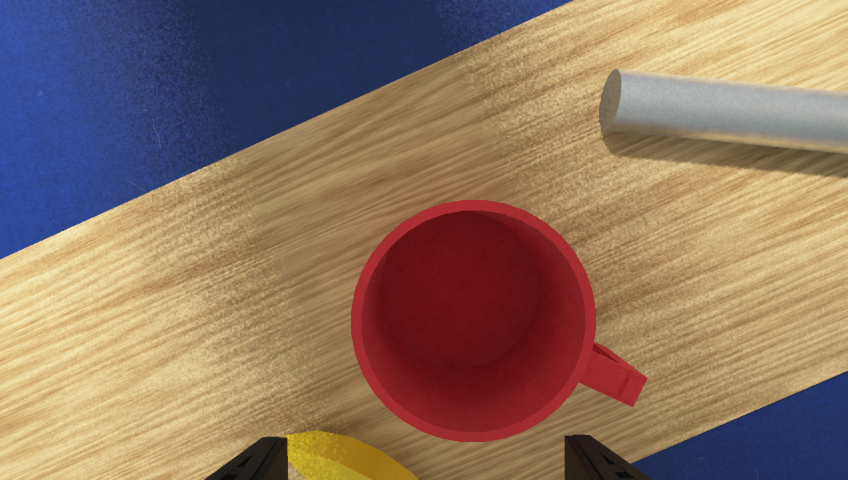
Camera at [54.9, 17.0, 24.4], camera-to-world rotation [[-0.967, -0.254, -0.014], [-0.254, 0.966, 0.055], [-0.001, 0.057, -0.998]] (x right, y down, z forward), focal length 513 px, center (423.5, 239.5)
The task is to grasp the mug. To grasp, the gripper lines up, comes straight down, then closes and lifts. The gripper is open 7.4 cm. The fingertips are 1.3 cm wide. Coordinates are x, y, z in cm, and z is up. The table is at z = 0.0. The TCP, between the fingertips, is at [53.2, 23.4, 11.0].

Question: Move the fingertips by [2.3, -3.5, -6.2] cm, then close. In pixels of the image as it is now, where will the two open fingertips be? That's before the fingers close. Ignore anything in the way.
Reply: [293, 282] and [486, 281]

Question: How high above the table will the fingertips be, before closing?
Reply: 4.8 cm

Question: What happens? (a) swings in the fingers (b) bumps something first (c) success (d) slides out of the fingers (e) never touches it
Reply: c

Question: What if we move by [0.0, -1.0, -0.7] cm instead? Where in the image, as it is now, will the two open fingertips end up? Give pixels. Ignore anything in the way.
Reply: [303, 414] and [567, 412]
